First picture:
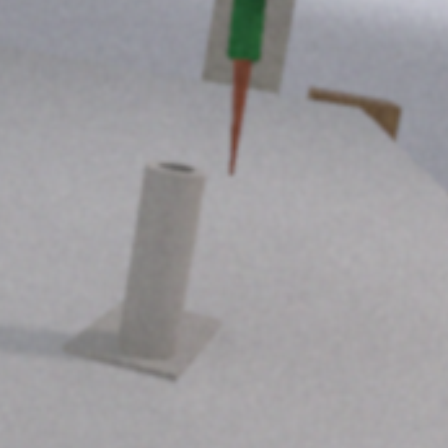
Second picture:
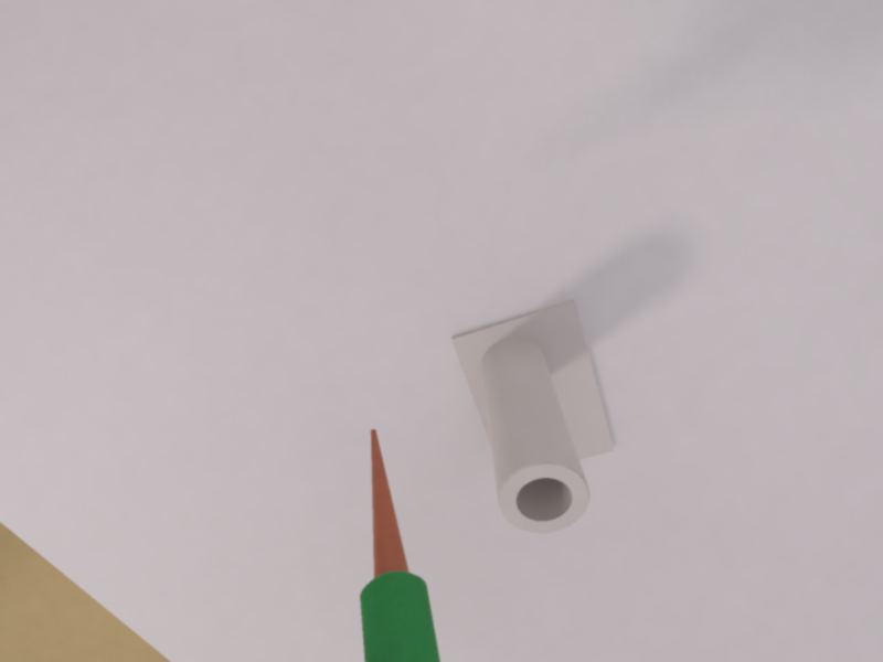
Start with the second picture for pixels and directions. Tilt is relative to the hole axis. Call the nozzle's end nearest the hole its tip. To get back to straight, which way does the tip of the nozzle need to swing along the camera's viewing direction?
Away from the camera

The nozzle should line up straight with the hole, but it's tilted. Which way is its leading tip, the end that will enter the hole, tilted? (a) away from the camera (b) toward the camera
b

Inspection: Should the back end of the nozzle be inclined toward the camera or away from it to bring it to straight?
The back end should be inclined 10° toward the camera.

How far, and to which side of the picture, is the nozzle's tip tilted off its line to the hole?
10° to the left

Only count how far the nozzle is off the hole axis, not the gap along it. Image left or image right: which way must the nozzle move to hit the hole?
Image right

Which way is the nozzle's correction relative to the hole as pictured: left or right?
Right

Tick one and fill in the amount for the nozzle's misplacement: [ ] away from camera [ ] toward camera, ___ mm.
Toward camera, 26 mm
